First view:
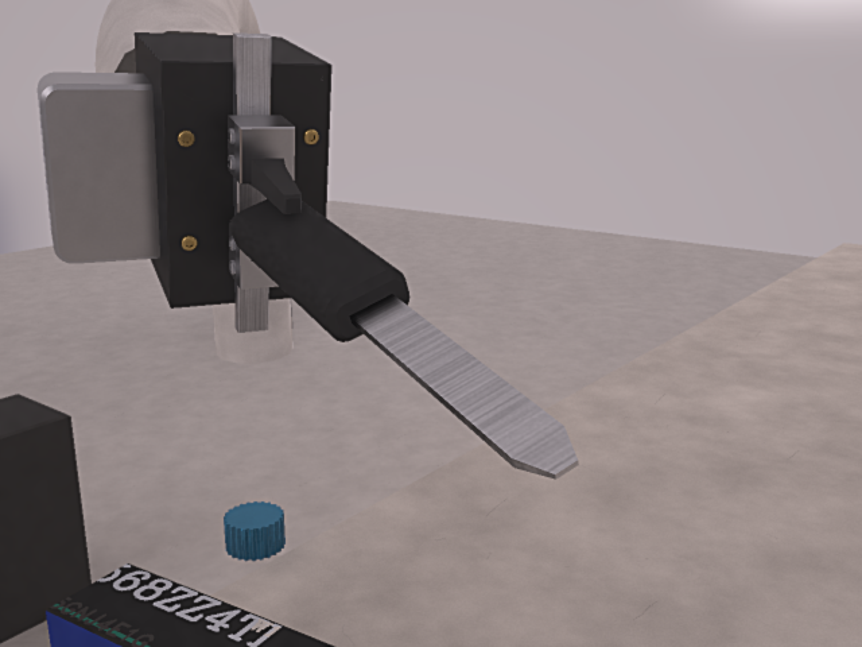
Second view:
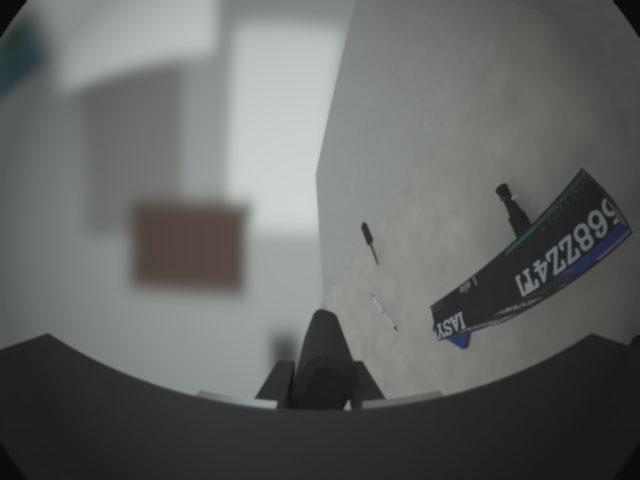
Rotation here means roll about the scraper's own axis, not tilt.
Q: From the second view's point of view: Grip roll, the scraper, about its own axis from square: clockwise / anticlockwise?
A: clockwise
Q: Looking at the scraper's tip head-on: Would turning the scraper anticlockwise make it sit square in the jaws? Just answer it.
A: no
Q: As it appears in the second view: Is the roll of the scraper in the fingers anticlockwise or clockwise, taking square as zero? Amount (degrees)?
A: clockwise, 20°
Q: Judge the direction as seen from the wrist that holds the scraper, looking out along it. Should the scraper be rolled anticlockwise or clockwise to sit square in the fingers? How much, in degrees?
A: anticlockwise, 20°
